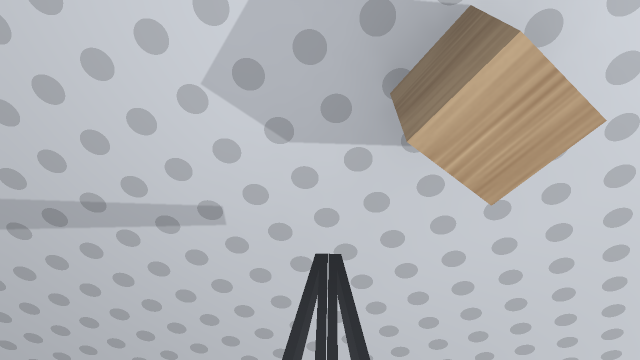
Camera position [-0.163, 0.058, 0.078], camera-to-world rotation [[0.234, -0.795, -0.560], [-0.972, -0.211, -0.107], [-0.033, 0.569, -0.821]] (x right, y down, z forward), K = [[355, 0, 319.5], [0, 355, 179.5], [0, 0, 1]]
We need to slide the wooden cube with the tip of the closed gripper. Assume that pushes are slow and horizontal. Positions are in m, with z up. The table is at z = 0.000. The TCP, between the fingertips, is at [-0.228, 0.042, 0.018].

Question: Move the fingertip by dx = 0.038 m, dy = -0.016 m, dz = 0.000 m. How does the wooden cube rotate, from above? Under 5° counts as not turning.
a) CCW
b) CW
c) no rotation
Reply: c
